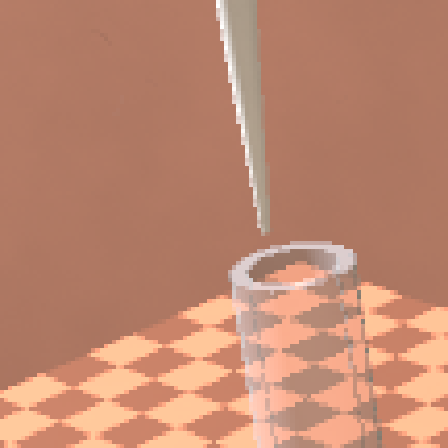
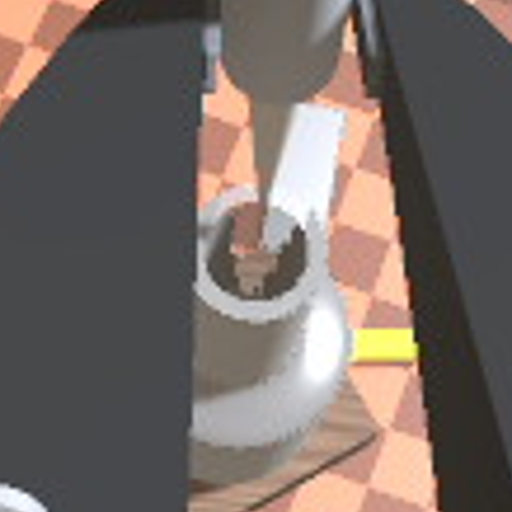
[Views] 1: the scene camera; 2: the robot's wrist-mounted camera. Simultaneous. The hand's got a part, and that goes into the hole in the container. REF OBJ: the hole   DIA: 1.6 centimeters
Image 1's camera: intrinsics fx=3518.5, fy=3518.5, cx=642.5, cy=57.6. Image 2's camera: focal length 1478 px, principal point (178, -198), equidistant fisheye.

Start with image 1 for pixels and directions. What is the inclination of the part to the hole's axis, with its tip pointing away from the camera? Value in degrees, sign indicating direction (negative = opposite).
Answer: +1
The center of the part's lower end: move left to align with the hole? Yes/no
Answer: no
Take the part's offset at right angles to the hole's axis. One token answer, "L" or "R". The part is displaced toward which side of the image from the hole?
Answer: L
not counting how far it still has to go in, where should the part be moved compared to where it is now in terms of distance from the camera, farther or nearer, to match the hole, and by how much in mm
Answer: farther, 4.4 mm
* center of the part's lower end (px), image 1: (265, 231)
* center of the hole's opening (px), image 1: (292, 266)
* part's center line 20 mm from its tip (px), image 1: (252, 124)
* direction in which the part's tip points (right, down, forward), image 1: [0.08, 0.94, 0.34]
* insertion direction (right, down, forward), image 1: [0.11, 0.94, 0.32]
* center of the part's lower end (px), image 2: (263, 198)
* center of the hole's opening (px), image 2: (255, 251)
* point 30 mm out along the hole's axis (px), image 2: (268, 191)
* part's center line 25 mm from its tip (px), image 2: (269, 141)
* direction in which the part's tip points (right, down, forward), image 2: [0.02, 0.55, 0.84]
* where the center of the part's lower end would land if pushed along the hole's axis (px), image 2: (259, 216)
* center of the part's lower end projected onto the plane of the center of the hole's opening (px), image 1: (273, 278)
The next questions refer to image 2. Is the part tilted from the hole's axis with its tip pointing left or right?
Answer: right
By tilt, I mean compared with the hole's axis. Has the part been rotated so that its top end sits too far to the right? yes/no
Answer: no
